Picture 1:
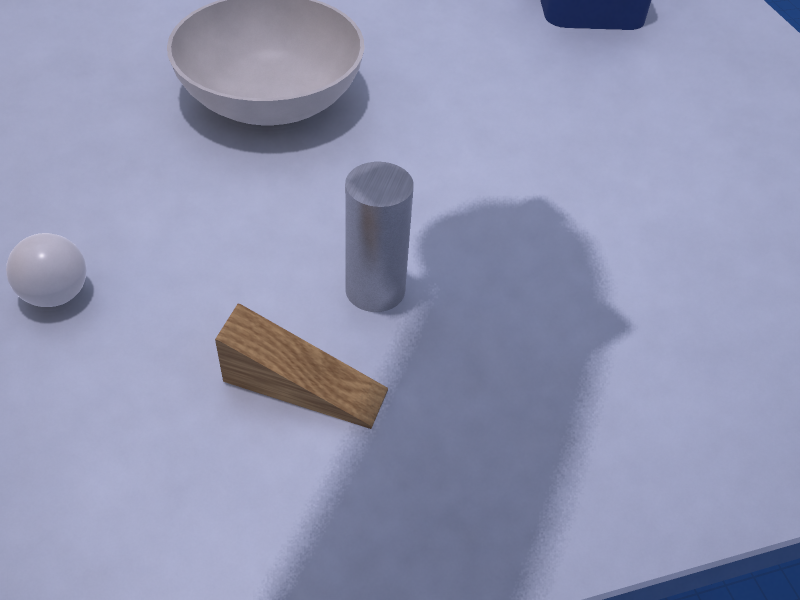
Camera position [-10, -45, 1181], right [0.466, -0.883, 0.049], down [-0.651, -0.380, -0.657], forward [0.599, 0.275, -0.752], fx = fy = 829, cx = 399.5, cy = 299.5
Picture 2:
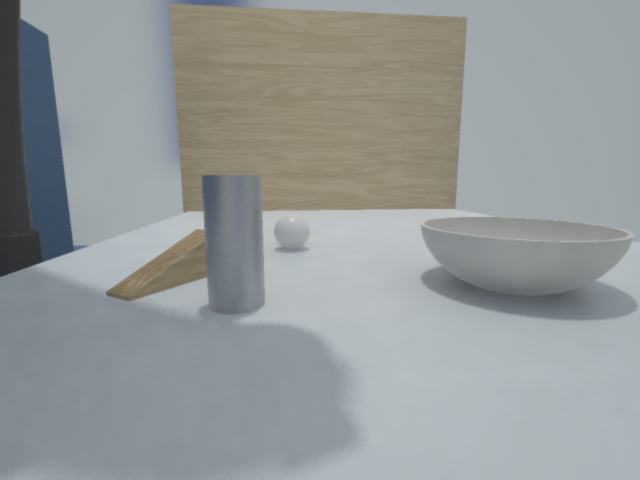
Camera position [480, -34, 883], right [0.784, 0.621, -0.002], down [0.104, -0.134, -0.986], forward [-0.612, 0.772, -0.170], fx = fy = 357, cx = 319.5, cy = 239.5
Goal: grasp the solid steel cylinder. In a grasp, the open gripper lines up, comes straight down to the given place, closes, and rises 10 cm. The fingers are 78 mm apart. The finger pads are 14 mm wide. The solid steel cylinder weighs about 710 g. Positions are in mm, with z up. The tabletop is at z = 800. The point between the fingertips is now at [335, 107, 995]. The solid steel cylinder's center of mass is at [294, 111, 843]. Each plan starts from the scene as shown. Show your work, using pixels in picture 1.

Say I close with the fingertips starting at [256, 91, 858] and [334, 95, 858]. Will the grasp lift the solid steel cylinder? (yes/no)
Open fingertips: [377, 277] and [435, 190]
Their height above the table: 58 mm
Way in: clear.
The fingers overlap it by 28 mm from their tips.
They meet a corner or a slope.
That's too steep for friction to hold.
Answer: no

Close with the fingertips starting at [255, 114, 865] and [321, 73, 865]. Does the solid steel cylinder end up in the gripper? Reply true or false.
Open fingertips: [339, 254] and [461, 207]
Their height above the table: 65 mm
Way in: clear.
The fingers overlap it by 21 mm from their tips.
They meet a corner or a slope.
That's too steep for friction to hold.
Answer: false

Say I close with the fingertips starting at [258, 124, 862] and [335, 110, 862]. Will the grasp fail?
Open fingertips: [326, 246] and [414, 175]
Their height above the table: 62 mm
Way in: clear.
The fingers overlap it by 23 mm from their tips.
Width at the pads: 36 mm
Once gripped, the pads press on it head-on.
Weight: about 710 g
Center of mass: [377, 240], 6 mm horizontally from the middle of where it's gripped
The pads can hold that.
Answer: No.

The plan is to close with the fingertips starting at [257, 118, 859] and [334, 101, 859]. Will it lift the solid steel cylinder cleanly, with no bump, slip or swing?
Open fingertips: [335, 255] and [426, 185]
Their height above the table: 59 mm
Way in: clear.
The fingers overlap it by 26 mm from their tips.
Width at the pads: 36 mm
Once gripped, the pads press on it head-on.
Weight: about 710 g
Center of mass: [377, 240], 2 mm horizontally from the middle of where it's gripped
The pads can hold that.
Answer: Yes.

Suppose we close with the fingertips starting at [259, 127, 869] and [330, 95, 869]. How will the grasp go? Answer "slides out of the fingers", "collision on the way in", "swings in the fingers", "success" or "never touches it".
Open fingertips: [321, 234] and [433, 180]
Their height above the table: 69 mm
Way in: clear.
The fingers overlap it by 17 mm from their tips.
Width at the pads: 36 mm
Once gripped, the pads press on it head-on.
Weight: about 710 g
Center of mass: [377, 240], 0 mm horizontally from the middle of where it's gripped
The pads can hold that.
Answer: success

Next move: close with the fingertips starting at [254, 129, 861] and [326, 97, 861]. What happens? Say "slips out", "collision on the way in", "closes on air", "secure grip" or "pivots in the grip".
Open fingertips: [314, 248] and [425, 193]
Their height above the table: 61 mm
Way in: clear.
The fingers overlap it by 25 mm from their tips.
Width at the pads: 37 mm
Once gripped, the pads press on it head-on.
Weight: about 710 g
Center of mass: [377, 240], 0 mm horizontally from the middle of where it's gripped
The pads can hold that.
Answer: secure grip
